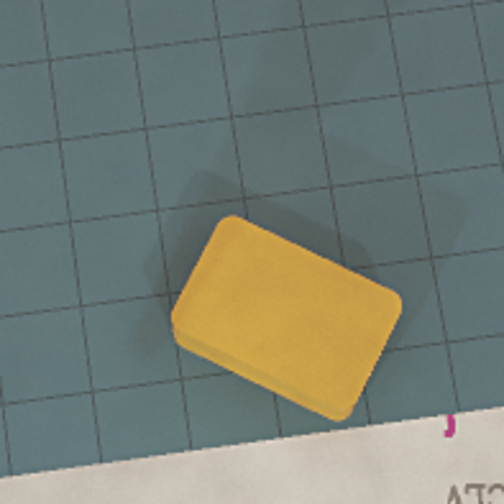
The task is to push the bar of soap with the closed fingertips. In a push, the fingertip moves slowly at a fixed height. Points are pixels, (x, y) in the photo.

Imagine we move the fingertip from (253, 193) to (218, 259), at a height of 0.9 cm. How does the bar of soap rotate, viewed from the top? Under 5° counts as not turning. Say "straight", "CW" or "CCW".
CCW

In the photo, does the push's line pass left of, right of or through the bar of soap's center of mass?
Left of it

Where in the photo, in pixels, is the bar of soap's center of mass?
(285, 319)

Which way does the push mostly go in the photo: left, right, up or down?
down
